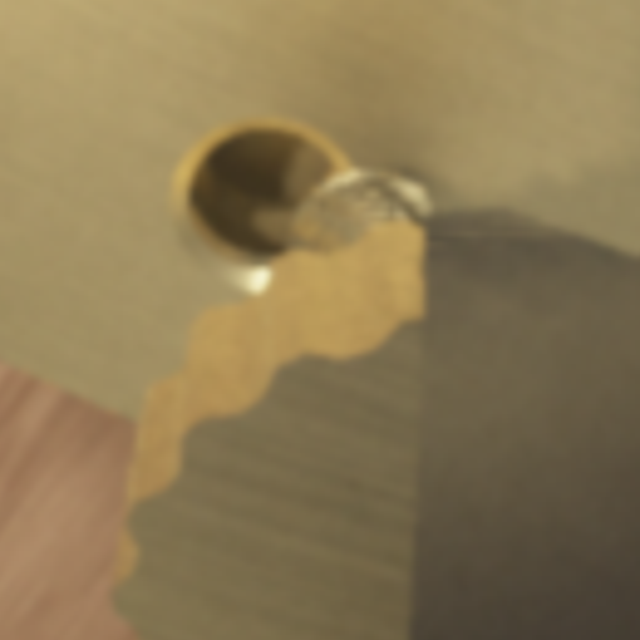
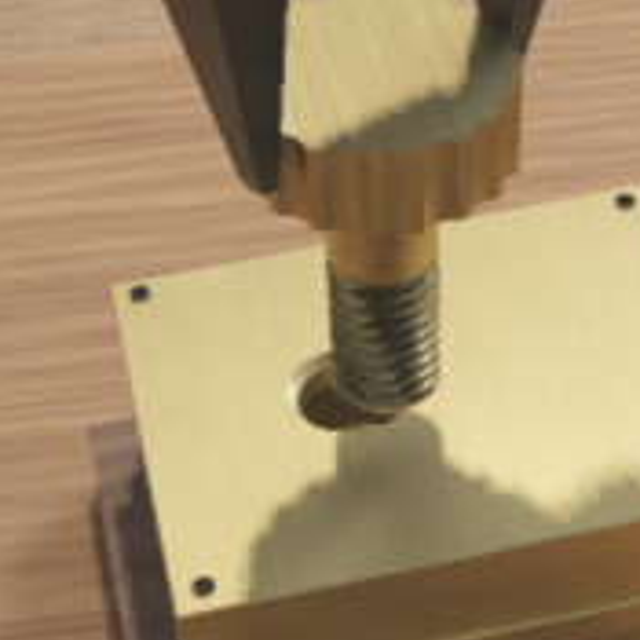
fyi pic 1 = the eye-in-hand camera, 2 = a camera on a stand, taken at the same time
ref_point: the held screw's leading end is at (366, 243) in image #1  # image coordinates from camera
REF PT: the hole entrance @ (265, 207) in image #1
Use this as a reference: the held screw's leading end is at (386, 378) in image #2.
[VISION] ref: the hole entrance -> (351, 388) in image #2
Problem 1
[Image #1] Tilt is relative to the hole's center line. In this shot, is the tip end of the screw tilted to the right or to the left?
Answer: It's tilted to the left.

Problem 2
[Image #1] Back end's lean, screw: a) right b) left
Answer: a

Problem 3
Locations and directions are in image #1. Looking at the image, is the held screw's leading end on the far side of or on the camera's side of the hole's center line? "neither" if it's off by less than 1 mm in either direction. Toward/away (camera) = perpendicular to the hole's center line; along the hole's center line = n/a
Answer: neither
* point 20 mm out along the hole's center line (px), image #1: (257, 276)
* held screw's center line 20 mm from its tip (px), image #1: (384, 316)
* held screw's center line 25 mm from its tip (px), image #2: (383, 269)
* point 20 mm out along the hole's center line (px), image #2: (340, 302)
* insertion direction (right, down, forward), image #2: [0.05, 0.78, 0.63]
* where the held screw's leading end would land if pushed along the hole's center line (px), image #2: (391, 422)
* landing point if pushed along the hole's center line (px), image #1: (363, 209)
